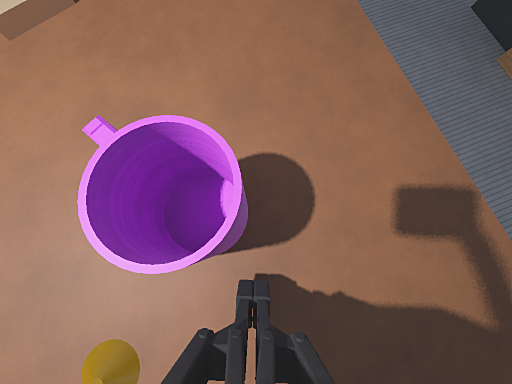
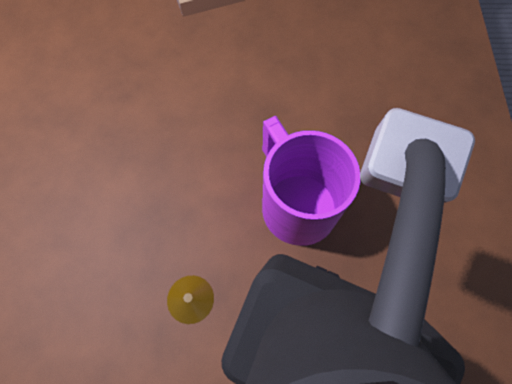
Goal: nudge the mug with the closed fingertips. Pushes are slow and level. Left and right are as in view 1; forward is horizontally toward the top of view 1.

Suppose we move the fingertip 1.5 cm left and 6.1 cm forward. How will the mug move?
It slides, and turns counterclockwise by about 20° (seen from above).

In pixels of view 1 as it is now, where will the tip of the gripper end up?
(233, 208)

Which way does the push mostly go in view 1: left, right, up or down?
up
